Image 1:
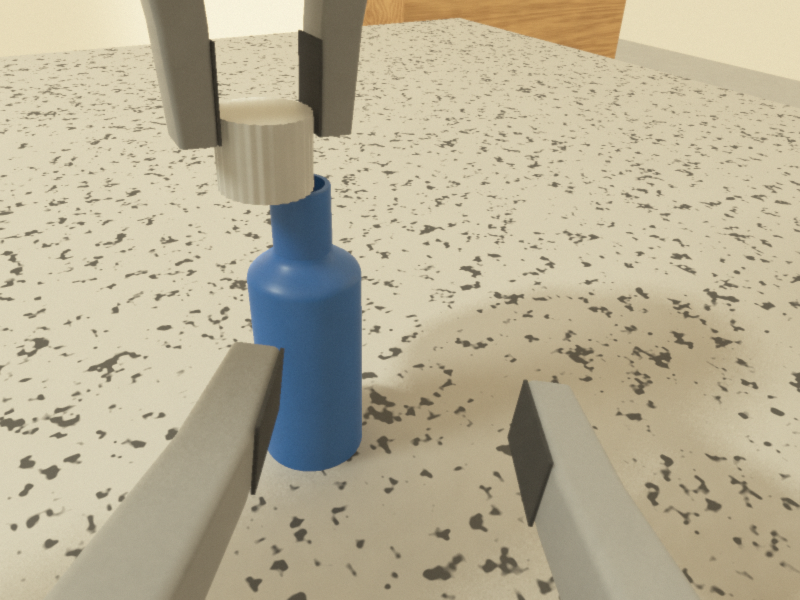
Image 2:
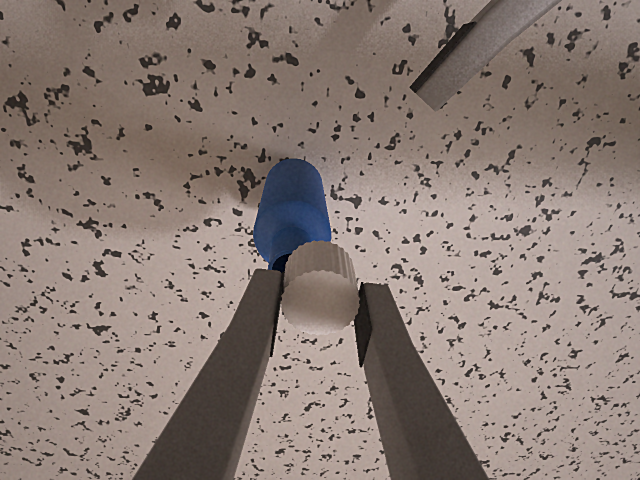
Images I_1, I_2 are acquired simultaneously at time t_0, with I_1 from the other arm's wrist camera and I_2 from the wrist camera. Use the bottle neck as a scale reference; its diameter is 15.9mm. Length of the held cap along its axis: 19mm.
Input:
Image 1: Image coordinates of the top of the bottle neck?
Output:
[299, 183]
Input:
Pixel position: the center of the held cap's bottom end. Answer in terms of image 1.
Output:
[266, 186]
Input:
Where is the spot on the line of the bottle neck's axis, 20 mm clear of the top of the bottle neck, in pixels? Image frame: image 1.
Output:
[294, 104]
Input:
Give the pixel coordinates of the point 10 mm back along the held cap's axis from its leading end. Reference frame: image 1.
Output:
[264, 146]
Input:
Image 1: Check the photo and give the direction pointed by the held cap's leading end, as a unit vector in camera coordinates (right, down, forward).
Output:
[-0.06, 0.85, 0.52]
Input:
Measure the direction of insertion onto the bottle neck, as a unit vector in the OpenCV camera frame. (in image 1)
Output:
[-0.03, 0.84, 0.54]
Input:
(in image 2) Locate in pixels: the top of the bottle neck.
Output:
[291, 270]
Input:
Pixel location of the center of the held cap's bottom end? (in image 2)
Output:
[319, 271]
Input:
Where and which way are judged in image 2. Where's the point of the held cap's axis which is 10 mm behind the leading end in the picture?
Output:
[319, 287]
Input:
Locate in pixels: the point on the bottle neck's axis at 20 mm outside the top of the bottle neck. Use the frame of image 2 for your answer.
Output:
[290, 306]
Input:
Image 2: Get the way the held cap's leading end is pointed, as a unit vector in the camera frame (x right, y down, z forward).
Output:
[-0.01, -0.44, 0.90]
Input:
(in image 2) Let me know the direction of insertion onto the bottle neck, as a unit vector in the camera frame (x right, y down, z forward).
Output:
[-0.05, -0.45, 0.89]
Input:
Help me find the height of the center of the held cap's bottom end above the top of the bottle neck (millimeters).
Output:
1.6 mm
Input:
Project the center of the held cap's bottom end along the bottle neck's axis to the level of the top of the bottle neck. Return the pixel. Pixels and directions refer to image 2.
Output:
[319, 268]
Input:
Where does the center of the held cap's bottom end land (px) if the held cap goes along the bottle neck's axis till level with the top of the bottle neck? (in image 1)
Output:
[266, 192]
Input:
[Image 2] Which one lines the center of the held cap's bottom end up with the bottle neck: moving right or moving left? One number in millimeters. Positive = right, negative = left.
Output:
-9.5
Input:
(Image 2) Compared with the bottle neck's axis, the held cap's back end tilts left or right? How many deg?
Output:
left, 2 degrees
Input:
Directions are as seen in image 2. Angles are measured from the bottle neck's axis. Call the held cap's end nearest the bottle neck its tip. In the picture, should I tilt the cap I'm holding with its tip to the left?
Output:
Yes
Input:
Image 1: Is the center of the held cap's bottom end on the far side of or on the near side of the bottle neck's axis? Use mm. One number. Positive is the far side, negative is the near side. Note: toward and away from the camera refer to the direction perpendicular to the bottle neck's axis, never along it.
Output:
-4.8
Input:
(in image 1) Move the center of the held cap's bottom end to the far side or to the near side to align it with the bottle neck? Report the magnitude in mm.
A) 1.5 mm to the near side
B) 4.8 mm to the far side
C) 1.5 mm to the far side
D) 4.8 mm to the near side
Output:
B
